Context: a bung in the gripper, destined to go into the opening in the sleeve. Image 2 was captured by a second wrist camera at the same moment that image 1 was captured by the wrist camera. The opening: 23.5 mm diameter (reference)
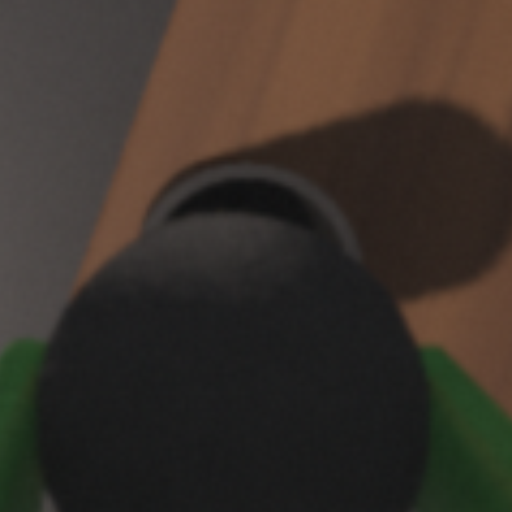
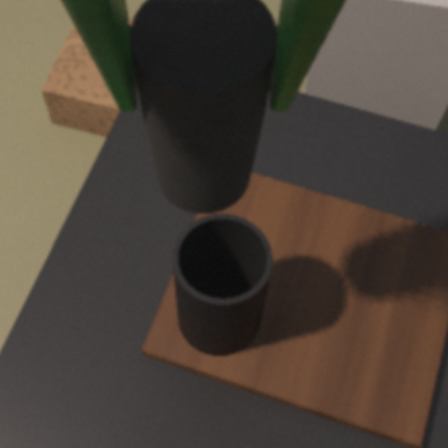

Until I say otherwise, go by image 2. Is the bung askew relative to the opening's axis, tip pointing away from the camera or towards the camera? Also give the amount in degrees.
1.0° towards

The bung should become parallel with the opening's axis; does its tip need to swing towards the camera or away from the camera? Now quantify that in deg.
1.0° away

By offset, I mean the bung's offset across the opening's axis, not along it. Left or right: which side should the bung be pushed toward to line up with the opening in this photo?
right
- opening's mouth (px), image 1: [247, 281]
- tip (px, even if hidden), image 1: [213, 333]
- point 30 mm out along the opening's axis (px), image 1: [262, 315]
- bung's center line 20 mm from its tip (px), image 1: [221, 366]
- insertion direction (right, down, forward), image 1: [0.01, 0.07, 1.00]
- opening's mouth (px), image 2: [222, 257]
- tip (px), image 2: [203, 173]
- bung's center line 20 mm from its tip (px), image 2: [203, 114]
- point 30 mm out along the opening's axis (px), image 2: [225, 200]
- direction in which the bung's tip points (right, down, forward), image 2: [0.00, 0.44, 0.90]
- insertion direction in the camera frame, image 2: [0.00, 0.42, 0.91]
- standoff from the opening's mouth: 42 mm
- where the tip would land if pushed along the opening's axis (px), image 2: [203, 258]
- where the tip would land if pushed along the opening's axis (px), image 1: [203, 282]
